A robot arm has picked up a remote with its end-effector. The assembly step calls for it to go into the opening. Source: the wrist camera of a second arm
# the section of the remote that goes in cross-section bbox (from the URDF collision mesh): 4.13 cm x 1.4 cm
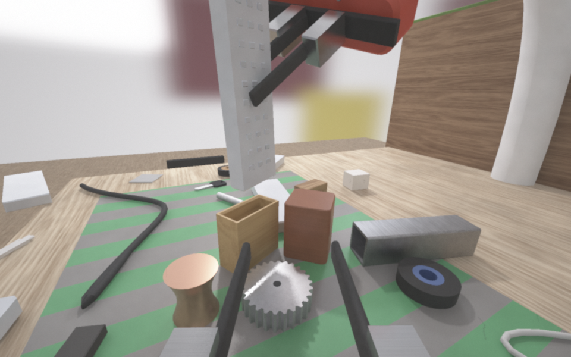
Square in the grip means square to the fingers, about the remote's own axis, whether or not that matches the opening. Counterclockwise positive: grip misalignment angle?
+5.3°
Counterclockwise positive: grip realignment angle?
-5.3°
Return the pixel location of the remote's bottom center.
[254, 182]
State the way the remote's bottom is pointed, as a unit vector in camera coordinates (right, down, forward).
[0.03, 0.93, 0.36]
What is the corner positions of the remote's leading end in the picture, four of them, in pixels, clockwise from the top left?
[233, 188], [264, 173], [273, 176], [244, 191]
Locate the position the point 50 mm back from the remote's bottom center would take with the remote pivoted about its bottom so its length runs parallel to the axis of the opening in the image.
[253, 121]
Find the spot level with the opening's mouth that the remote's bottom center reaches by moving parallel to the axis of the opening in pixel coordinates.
[255, 205]
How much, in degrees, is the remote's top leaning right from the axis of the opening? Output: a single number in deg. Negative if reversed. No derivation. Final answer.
-3.0
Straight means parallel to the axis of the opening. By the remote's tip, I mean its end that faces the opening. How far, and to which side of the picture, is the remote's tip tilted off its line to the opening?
3.0° to the right
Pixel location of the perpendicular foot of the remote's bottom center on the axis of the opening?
[248, 183]
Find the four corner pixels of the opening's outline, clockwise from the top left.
[221, 213], [259, 195], [273, 200], [237, 220]
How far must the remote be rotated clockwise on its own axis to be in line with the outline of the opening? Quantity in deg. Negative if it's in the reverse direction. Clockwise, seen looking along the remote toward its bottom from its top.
2.1
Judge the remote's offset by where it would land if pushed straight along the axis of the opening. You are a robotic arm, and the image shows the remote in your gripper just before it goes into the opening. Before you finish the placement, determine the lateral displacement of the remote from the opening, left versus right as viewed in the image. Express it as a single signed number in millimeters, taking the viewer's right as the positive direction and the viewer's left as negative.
+5 mm
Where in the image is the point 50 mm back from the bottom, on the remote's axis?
[250, 121]
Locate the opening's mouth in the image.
[249, 206]
